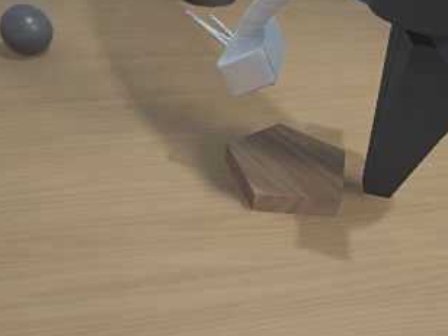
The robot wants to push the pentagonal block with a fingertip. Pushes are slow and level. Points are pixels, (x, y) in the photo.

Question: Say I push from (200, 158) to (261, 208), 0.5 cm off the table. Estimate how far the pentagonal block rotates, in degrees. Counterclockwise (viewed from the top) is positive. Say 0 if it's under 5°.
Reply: 18
